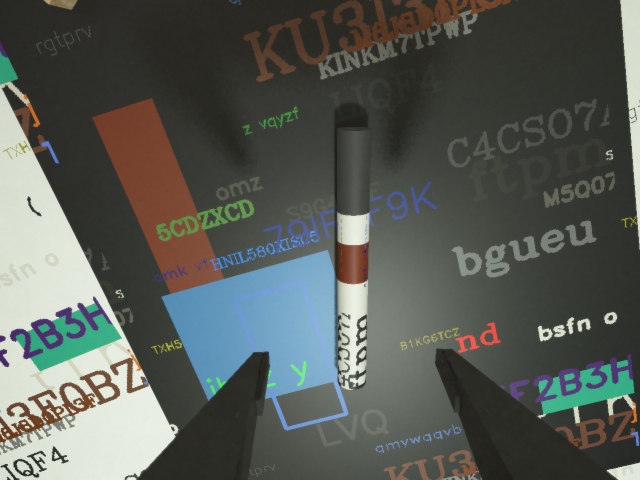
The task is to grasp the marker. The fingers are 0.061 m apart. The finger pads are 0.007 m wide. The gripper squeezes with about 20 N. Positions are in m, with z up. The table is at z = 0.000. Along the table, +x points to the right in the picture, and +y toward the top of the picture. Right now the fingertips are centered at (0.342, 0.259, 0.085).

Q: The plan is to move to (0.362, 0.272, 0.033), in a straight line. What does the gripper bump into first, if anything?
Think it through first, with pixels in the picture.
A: Path of the gripper's tip: (352, 357) to (389, 267)
Height above the table: 0.085 m to 0.033 m
Nothing is in the way.
Answer: Nothing

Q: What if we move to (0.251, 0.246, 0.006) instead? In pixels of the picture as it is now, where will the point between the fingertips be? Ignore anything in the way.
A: (170, 295)

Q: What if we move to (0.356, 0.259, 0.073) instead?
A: (384, 339)

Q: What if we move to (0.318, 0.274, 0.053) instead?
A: (291, 284)

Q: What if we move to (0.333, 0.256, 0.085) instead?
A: (329, 365)

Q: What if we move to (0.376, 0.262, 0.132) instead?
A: (487, 441)

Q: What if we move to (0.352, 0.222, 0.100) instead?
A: (379, 466)

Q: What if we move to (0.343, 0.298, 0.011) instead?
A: (346, 200)

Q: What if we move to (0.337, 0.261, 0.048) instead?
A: (336, 304)
